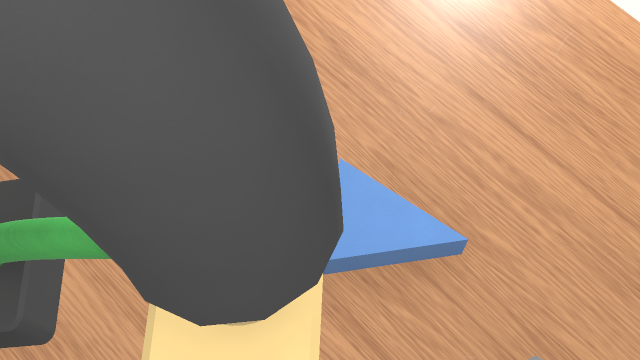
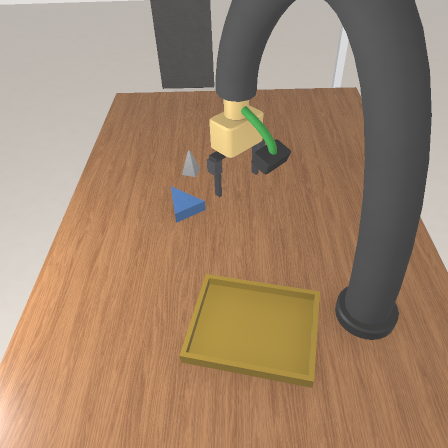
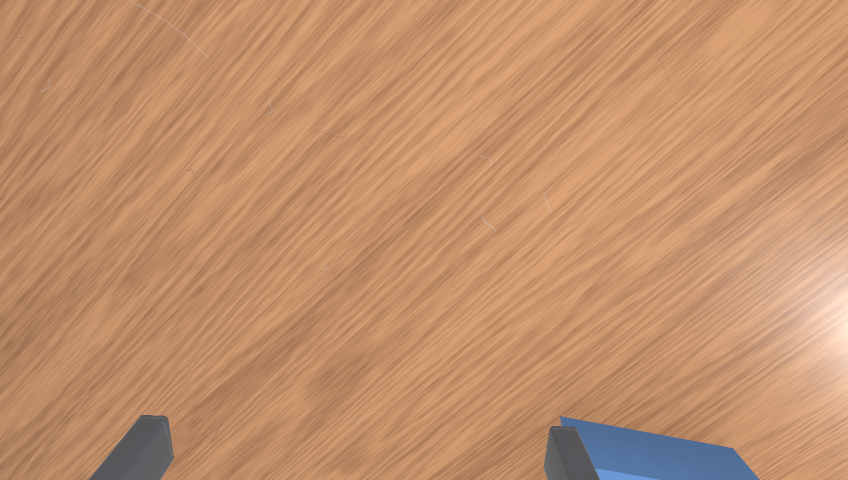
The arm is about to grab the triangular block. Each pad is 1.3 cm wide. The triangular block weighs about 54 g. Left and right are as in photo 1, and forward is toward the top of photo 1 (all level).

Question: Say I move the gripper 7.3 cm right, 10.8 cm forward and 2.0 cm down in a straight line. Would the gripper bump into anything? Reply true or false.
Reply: false
